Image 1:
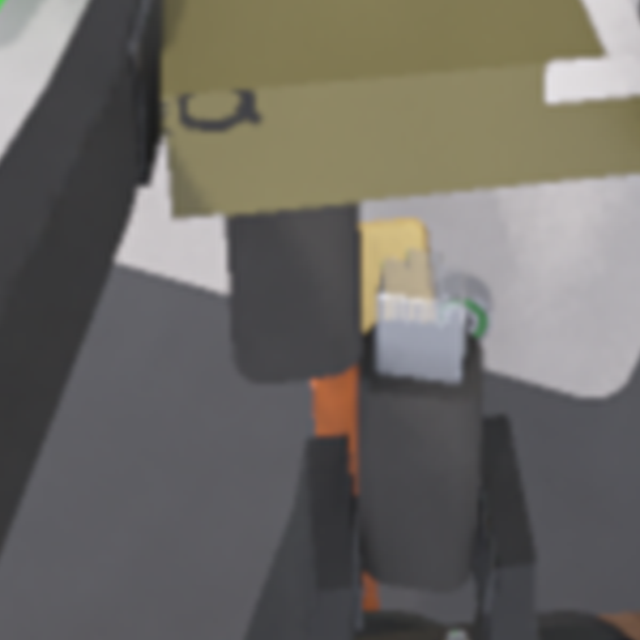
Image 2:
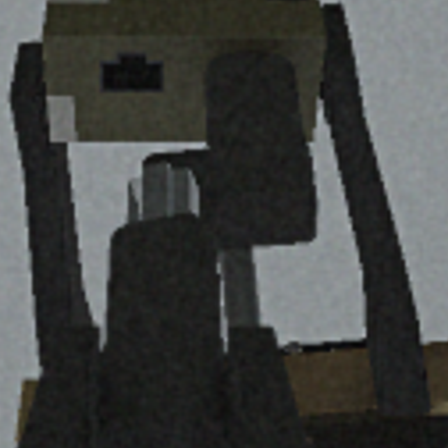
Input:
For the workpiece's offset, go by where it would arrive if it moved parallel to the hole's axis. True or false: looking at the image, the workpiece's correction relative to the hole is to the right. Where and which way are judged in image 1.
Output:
True

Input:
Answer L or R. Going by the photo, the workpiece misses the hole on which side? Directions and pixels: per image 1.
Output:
L

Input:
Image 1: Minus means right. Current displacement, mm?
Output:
6.0 mm

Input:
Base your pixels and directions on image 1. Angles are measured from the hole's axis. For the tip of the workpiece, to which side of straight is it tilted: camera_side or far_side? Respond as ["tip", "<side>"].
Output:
["tip", "camera_side"]

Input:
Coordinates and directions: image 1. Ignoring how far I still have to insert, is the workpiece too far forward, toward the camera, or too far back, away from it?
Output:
It's too far forward.

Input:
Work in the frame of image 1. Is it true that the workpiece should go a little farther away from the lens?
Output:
Yes
